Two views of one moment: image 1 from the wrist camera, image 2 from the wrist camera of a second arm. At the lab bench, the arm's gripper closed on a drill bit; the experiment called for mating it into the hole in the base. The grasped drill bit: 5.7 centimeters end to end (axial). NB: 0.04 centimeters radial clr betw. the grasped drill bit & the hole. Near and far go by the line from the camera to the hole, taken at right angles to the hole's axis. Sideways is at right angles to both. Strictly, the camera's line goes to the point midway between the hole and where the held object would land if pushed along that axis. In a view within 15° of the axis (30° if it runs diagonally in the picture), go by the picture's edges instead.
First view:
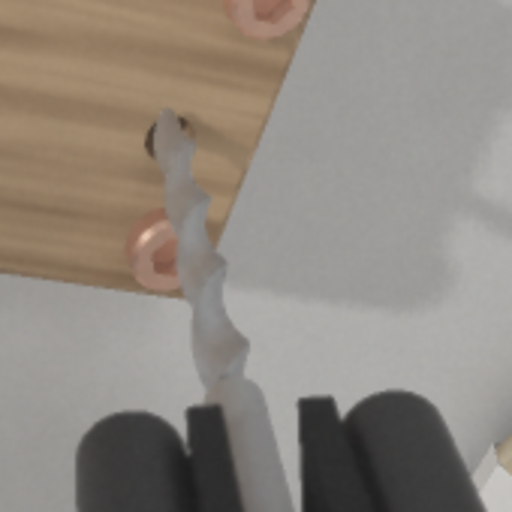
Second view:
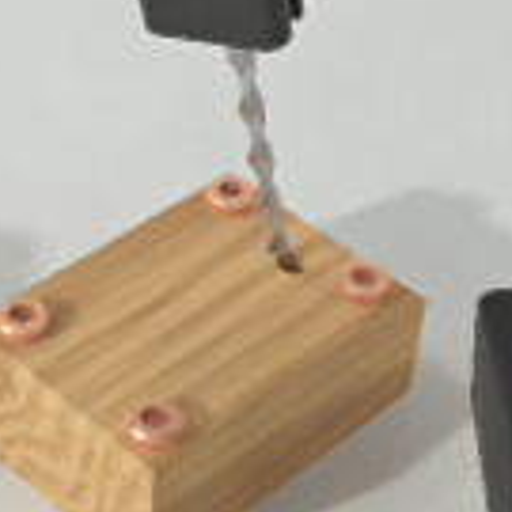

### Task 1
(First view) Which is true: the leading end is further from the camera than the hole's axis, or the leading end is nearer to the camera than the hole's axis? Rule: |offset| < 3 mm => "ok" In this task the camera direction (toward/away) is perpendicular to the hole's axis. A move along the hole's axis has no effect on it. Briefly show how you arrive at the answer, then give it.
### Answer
The first view: leading end at (171, 126), hole at (169, 139)
The second view: leading end at (277, 251), hole at (292, 263)
Let g be the gap along the axis, d the offset away from the first view's camera, and s the offset to the right in the first view
s ≈ 0.6 mm
In the first view it looks -0.7 mm out along the axis: 0.6 g + 0.8 d = -0.7
In the second view it looks -2.0 mm across the axis (right is positive): 0.98 d - 0.19 s = -2.0
Solving: g = 1.4 mm, d = -1.9 mm
Final answer: ok
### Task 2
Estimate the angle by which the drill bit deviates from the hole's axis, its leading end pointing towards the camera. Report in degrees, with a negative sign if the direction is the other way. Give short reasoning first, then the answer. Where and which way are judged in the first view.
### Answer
Leading end at (171, 126)
30 mm back along its center line: (228, 381)
If it were straight, that would be at (357, 430)
The difference has a component of 95.8 px nearer to the camera
At about 14.56 px/mm, that's 95.8 / 14.56 = 6.6 mm
Its rear end leans asin(6.6 / 30) = 13° that way, so its leading end points further from the camera
Final answer: -13
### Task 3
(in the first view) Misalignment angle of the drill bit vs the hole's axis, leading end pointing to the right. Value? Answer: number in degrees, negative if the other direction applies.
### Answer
+8
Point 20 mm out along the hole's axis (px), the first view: (275, 315)
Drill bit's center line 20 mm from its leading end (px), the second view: (255, 134)
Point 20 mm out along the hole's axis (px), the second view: (309, 127)
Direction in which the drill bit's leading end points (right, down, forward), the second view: [0.19, 0.64, 0.74]
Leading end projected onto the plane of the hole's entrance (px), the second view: (276, 260)
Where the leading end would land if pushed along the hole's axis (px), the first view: (165, 116)
